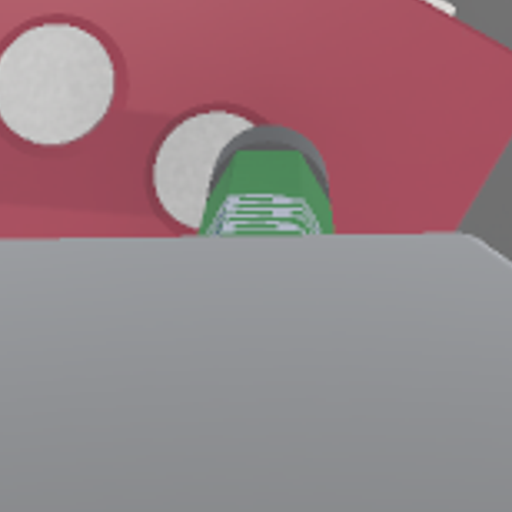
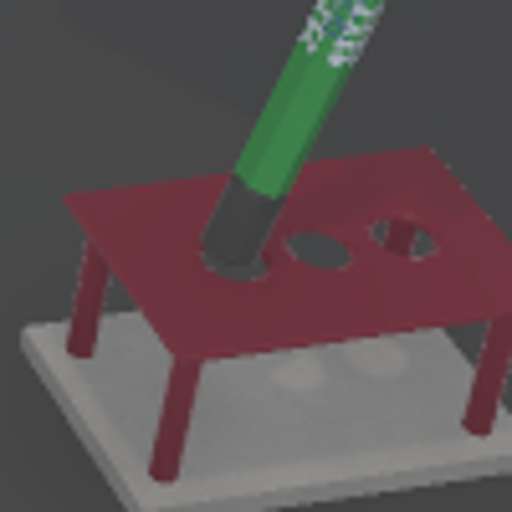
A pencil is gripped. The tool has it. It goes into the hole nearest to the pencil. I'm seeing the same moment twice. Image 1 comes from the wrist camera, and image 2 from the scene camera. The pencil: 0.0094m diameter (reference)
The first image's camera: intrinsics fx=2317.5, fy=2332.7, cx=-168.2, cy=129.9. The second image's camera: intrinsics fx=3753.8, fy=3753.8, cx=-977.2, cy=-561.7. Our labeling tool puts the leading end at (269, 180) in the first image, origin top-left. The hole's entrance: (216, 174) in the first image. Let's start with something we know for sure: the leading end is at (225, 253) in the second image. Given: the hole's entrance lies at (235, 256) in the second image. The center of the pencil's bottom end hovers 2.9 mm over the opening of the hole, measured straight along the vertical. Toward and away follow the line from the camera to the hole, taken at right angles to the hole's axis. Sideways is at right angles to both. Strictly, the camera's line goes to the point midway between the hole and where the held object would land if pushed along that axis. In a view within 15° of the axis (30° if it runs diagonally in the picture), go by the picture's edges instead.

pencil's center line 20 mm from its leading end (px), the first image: (267, 213)
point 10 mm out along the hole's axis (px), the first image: (246, 202)
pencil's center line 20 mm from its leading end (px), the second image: (274, 155)
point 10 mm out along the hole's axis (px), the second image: (245, 210)
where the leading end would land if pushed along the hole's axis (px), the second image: (222, 266)
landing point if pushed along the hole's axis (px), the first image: (260, 172)
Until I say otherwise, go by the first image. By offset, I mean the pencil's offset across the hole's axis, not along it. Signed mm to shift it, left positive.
4 mm
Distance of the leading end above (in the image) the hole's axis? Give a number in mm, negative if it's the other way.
0
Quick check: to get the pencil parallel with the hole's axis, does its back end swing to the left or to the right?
right
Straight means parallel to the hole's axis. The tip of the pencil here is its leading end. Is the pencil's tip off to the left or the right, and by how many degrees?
The right, 15°
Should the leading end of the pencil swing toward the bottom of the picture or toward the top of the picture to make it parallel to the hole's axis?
up
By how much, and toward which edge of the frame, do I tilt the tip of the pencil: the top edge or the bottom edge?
6° toward the top edge
